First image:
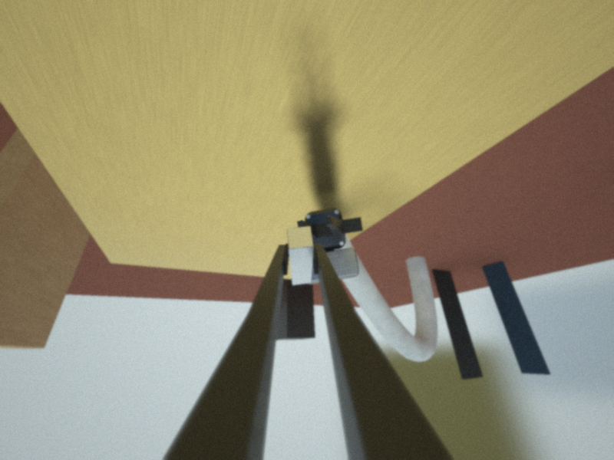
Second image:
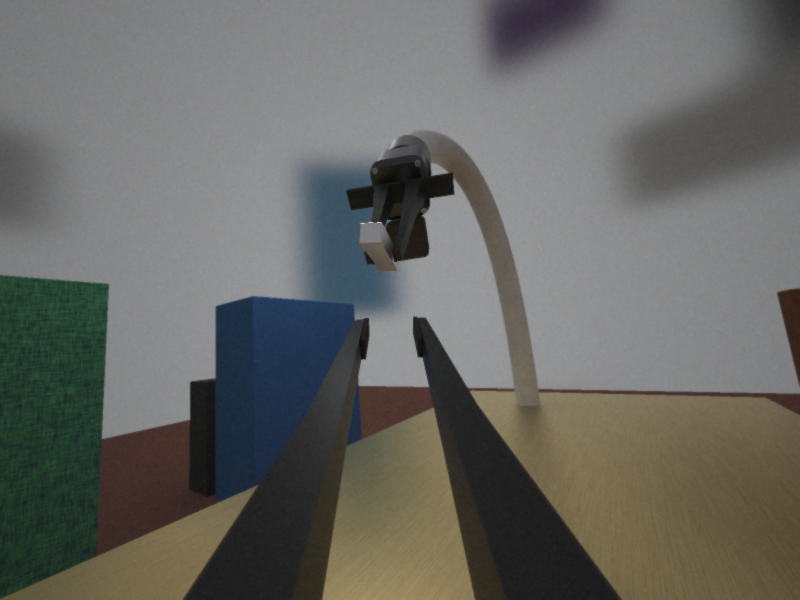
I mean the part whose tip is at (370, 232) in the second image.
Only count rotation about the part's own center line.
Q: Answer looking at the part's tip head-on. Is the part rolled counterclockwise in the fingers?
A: No

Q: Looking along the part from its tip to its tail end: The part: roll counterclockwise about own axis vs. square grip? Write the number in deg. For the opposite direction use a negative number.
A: -5

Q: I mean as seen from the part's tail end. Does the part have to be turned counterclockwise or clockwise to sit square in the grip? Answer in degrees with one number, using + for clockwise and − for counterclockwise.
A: 5
